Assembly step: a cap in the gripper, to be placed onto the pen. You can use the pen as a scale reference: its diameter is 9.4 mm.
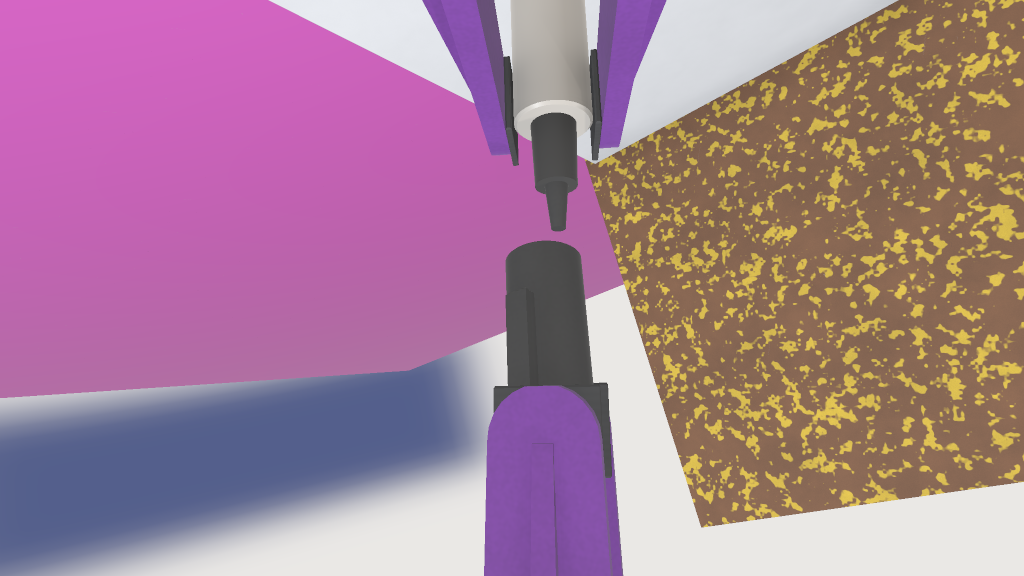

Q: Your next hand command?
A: Swing the cap's back end 12 degrees to the far side, pivoting on its leading end. Shift the cap 3 mm right and 2 mm to the near side. Then slide it straight on.
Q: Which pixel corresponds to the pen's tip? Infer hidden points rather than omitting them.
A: (558, 228)
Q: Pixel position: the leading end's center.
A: (543, 260)
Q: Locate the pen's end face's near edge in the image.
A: (558, 226)
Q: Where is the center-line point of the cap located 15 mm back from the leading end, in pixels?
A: (547, 330)
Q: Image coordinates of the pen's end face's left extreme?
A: (551, 229)
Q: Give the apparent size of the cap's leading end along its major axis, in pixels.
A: 75 px
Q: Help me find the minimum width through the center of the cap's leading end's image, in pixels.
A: 38 px
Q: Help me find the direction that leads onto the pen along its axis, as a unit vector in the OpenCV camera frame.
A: [-0.02, -0.96, 0.27]
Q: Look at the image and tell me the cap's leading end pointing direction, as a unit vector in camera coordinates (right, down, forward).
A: [-0.03, -0.88, 0.47]
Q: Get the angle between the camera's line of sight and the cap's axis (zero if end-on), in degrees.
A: 60 degrees
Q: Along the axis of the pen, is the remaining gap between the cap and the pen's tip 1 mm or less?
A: no
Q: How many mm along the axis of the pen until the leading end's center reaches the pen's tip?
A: 6 mm
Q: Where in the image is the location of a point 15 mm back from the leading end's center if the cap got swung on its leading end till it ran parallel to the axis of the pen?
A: (546, 335)
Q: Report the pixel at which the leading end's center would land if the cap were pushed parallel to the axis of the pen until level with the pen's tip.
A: (542, 232)
